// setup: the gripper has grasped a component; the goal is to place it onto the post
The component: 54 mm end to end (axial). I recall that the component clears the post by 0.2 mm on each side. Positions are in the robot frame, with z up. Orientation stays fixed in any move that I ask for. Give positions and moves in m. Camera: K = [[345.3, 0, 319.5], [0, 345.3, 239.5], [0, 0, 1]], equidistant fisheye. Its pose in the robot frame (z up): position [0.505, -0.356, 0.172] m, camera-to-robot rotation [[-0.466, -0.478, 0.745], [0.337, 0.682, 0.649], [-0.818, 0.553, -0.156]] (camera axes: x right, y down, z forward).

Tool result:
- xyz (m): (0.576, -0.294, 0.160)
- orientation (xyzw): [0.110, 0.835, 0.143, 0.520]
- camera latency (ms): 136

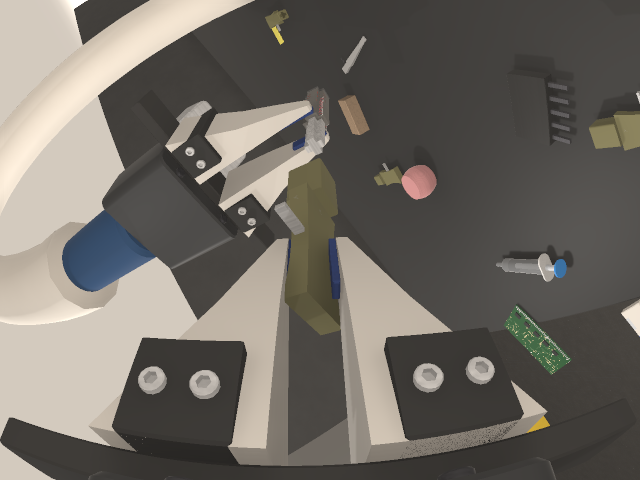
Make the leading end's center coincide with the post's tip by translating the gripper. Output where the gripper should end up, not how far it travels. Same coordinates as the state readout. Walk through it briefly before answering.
Now at (0.576, -0.294, 0.160)
Move by (0.024, 0.003, -0.013)
x: 0.576 + 0.024 = 0.600
y: -0.294 + 0.003 = -0.291
z: 0.160 - 0.013 = 0.147
Final answer: (0.600, -0.291, 0.147)
